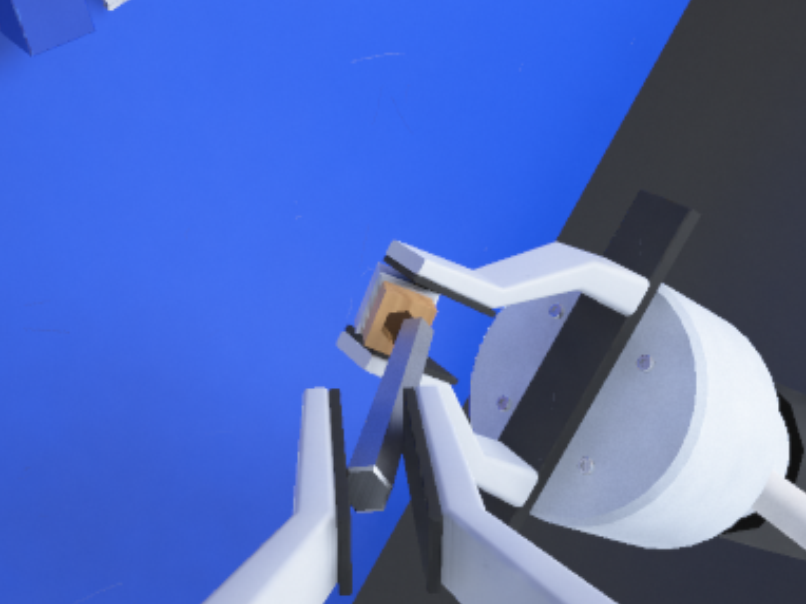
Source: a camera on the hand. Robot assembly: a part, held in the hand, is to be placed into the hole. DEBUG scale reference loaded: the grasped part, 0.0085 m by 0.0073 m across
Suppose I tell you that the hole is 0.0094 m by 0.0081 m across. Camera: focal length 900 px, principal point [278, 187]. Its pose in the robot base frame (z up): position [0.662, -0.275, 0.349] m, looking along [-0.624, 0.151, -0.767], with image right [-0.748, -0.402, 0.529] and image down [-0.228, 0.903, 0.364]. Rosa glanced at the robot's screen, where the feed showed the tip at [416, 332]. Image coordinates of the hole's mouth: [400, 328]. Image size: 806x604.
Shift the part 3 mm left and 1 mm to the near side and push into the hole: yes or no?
No. Tilt the part's back end 11° right, pivoting on its tip. Then make that move, and slide it straight in.
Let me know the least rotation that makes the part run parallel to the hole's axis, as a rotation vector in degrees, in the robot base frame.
[4, -9, -4]
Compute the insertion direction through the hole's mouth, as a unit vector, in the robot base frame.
[-0.63, 0.00, -0.77]
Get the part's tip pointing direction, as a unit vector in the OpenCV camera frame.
[0.25, -0.16, 0.96]
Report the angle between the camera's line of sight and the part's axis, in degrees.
19
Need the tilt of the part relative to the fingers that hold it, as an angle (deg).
18
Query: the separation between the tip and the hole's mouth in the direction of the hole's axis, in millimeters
3
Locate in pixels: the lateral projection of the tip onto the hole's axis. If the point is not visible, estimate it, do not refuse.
[401, 331]
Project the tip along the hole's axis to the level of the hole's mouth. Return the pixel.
[415, 328]
